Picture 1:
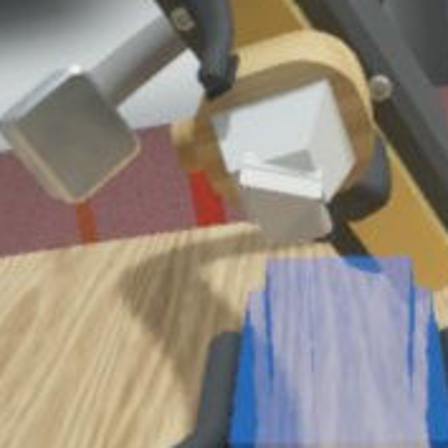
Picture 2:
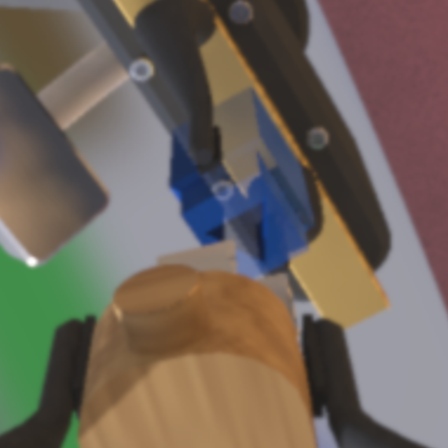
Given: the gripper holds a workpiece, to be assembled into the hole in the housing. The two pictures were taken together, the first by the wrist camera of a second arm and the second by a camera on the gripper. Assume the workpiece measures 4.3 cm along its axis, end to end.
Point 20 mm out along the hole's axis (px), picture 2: (251, 295)
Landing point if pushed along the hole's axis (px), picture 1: (268, 288)
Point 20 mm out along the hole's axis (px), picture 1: (338, 235)
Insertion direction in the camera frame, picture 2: [0.01, -0.56, 0.83]
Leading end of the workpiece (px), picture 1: (276, 210)
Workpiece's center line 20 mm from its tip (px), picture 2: (202, 345)
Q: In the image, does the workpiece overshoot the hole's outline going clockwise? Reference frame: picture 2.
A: Yes.
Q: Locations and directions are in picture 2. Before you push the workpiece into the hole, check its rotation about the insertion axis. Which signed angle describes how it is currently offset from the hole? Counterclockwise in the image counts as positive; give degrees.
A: -17°
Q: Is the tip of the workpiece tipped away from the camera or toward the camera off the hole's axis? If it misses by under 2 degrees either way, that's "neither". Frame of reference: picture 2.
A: neither
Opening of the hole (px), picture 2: (245, 232)
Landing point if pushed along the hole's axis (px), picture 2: (201, 202)
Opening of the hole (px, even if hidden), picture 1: (339, 311)
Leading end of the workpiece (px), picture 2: (201, 266)
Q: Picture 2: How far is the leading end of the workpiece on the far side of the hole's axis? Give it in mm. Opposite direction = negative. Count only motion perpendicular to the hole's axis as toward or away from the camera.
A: -5.9
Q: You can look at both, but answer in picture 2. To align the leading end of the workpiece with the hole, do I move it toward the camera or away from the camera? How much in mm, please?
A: Away, 5.9 mm
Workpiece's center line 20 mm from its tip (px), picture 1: (281, 154)
